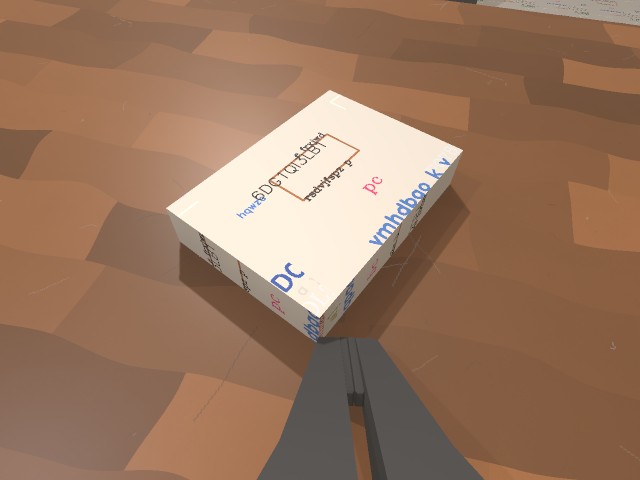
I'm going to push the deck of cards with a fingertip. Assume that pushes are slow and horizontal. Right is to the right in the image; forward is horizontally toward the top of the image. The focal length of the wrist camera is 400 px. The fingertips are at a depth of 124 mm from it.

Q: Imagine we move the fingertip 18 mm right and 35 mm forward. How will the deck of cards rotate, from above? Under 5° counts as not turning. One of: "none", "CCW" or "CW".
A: none

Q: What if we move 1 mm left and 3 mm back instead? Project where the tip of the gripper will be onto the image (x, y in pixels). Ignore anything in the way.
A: (344, 350)

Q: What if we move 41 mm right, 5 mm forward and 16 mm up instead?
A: (493, 304)

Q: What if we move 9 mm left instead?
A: (317, 342)
